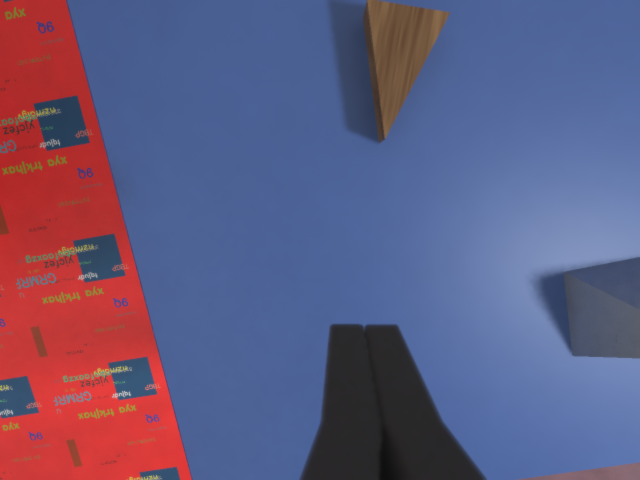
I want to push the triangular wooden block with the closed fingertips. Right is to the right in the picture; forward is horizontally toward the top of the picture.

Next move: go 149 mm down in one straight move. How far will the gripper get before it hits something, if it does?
About 130 mm
